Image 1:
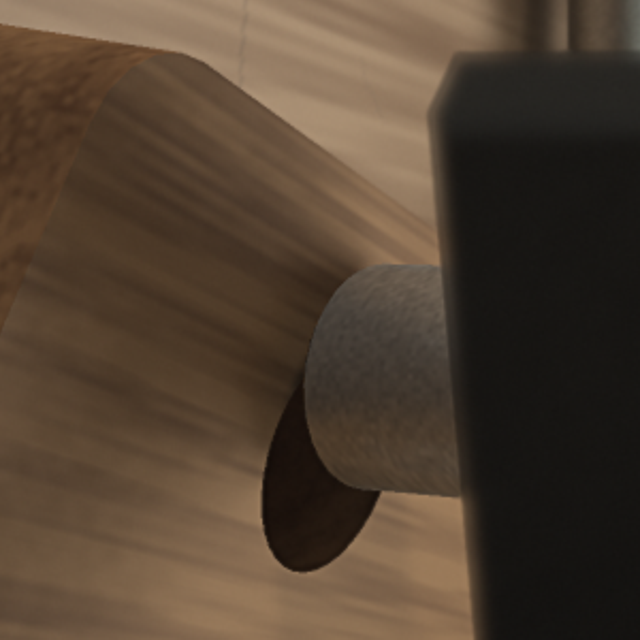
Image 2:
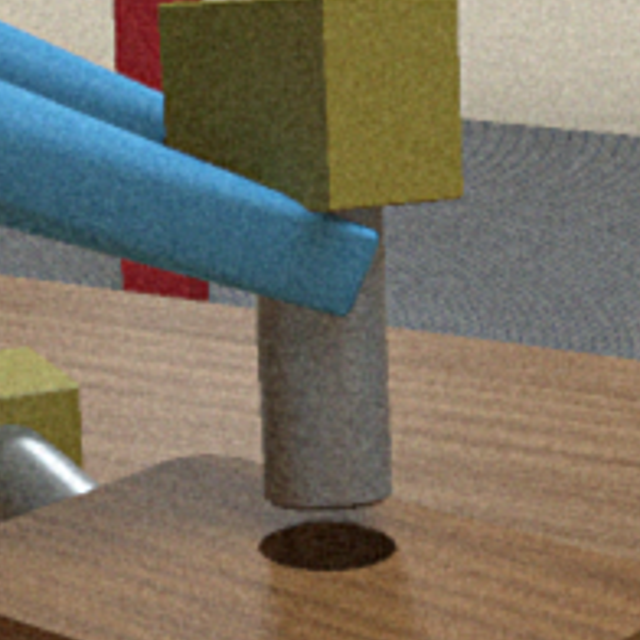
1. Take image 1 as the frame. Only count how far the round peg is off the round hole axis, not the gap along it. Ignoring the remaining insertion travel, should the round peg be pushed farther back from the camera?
Yes.
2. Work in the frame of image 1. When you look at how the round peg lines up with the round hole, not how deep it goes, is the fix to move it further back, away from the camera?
Yes
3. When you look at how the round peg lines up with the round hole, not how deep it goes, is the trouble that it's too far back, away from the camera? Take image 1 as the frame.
No
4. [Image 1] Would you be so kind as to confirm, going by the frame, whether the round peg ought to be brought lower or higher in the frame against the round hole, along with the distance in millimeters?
Lower, 7.8 mm
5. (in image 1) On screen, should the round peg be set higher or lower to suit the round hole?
lower
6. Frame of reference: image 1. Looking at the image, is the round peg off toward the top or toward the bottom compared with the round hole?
It's off toward the top of the image.
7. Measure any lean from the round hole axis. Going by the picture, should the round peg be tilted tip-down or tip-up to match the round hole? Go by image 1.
tip-up
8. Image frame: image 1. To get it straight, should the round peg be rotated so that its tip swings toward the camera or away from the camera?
Toward the camera
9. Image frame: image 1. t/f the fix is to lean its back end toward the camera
false
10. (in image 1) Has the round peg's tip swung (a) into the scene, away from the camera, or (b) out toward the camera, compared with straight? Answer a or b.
a
